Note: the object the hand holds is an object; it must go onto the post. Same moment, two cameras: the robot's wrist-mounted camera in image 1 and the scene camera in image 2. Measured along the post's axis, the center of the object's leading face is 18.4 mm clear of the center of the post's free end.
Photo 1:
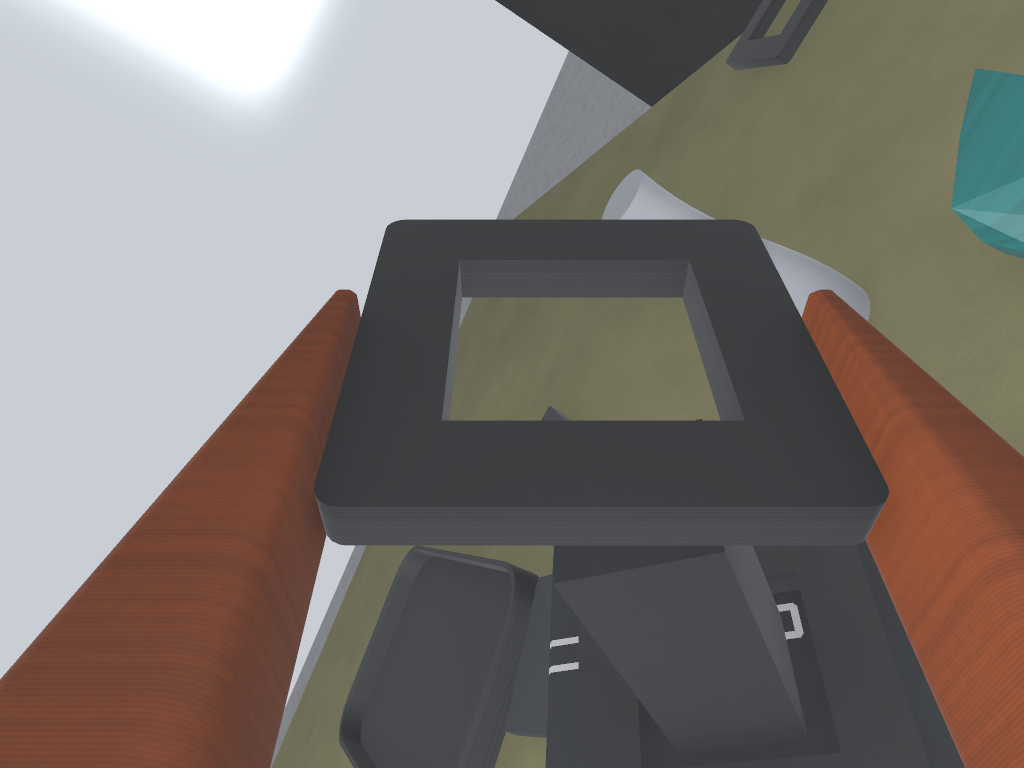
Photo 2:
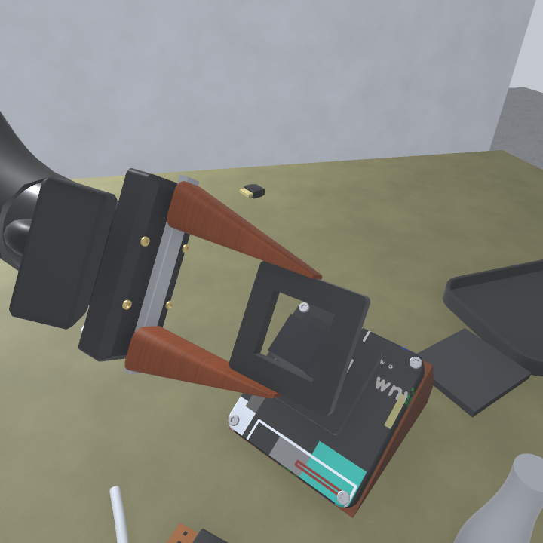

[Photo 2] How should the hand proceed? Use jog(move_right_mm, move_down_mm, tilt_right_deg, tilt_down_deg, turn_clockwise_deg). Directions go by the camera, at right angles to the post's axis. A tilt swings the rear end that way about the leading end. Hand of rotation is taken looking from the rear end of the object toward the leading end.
jog(-6.0, -3.7, 12, -21, 4)

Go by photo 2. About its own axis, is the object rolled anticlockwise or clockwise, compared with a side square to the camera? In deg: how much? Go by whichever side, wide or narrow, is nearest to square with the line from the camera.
27.2 deg clockwise

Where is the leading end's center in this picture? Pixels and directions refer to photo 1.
[579, 368]

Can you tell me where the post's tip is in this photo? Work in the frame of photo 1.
[630, 497]

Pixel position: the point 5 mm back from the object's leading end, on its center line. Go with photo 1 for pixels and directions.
[581, 337]

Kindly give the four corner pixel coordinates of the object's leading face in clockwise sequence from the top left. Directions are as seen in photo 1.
[393, 255], [742, 255], [876, 547], [320, 547]

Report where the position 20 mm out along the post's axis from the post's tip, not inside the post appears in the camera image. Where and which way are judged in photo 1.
[576, 397]

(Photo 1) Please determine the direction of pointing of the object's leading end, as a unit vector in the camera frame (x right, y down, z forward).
[0.00, 0.76, 0.65]

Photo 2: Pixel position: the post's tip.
[296, 341]

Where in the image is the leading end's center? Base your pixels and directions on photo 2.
[298, 334]

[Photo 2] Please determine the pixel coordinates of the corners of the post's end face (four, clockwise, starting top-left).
[290, 313], [326, 332], [303, 370], [267, 350]

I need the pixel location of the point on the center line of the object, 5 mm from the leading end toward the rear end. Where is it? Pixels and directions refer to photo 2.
[293, 334]

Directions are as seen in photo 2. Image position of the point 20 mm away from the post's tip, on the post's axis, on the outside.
[285, 327]

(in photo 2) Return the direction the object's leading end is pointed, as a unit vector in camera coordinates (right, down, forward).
[0.48, 0.06, 0.88]

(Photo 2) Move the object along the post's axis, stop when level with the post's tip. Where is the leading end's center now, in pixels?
[308, 347]

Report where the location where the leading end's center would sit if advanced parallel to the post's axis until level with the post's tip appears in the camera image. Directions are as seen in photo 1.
[626, 458]

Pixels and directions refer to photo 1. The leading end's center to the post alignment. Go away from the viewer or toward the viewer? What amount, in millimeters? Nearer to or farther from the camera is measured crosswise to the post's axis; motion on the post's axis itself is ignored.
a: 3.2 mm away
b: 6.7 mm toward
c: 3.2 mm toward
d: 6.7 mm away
b

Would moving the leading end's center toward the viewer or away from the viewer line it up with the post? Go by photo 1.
toward
